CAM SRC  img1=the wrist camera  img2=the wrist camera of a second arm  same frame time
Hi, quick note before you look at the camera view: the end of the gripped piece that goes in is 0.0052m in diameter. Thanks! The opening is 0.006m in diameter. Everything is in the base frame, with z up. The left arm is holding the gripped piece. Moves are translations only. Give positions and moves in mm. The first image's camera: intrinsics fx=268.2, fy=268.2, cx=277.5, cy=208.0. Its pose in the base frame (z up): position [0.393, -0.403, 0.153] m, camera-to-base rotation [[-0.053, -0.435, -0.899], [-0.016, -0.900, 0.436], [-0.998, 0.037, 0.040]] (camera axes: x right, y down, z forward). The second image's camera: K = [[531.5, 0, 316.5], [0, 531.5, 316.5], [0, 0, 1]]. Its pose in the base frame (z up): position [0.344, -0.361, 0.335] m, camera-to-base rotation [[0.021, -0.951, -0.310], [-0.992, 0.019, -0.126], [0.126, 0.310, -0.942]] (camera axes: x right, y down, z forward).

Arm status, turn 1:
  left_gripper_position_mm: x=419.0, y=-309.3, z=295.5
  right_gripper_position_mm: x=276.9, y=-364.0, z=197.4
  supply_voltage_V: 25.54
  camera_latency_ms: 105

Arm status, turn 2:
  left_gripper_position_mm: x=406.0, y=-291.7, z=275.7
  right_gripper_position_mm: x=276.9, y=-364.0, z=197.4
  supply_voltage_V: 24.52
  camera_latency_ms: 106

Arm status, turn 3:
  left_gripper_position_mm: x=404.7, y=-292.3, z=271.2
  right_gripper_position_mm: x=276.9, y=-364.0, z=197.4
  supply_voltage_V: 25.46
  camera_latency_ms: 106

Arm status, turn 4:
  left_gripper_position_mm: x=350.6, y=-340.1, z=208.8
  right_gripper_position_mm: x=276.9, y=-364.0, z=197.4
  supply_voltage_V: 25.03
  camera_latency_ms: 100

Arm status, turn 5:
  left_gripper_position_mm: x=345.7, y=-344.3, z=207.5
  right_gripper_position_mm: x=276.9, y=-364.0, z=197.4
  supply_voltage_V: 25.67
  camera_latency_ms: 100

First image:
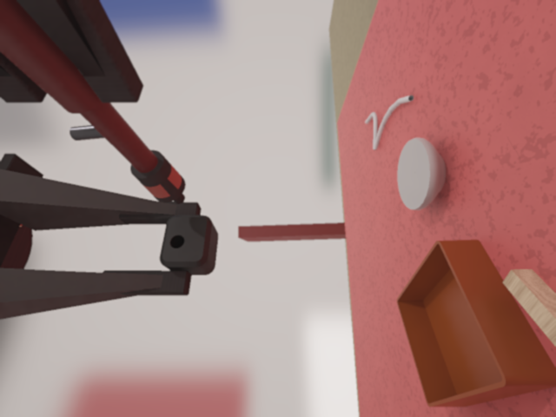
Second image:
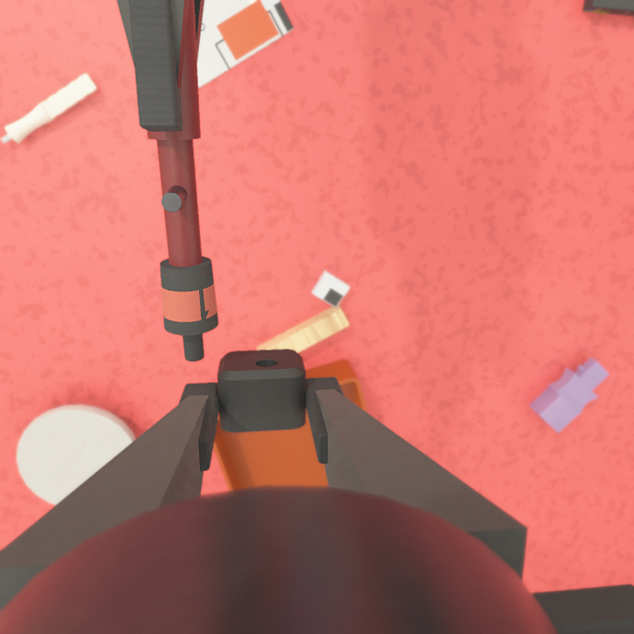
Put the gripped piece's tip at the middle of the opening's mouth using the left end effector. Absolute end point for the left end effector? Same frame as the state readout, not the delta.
x=343.3, y=-363.4, z=206.8
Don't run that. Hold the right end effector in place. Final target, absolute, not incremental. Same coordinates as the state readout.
x=276.9, y=-364.0, z=197.4
